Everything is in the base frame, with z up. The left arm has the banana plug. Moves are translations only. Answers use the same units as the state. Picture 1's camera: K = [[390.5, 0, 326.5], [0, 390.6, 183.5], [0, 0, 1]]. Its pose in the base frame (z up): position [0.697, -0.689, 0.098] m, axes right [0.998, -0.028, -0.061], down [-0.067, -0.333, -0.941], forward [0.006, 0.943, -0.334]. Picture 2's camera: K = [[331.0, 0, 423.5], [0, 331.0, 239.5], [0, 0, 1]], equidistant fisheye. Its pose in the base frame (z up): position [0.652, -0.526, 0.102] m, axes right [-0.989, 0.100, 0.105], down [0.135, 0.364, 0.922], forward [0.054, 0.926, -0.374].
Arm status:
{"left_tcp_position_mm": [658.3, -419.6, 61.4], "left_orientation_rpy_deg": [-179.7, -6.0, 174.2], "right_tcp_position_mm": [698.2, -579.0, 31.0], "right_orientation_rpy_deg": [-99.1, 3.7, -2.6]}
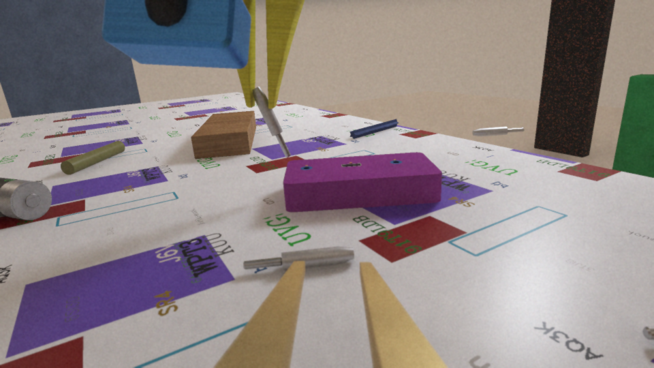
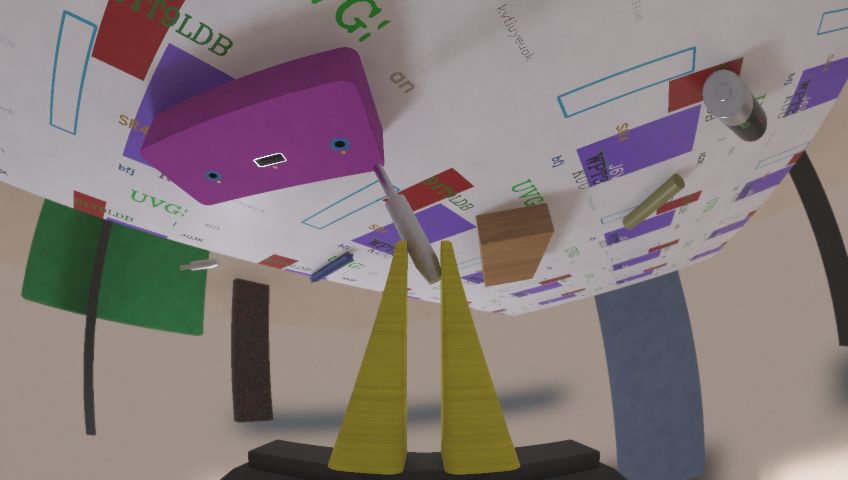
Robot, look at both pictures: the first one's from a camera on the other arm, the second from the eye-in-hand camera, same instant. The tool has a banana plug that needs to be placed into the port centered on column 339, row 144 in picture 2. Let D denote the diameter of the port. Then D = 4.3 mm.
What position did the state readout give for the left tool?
[658.3, -419.6, 61.4]
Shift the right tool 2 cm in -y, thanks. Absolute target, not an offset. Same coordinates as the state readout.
[698.2, -599.0, 31.0]
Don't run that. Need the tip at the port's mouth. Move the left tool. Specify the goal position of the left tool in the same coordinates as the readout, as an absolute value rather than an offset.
[670.8, -430.0, 55.1]
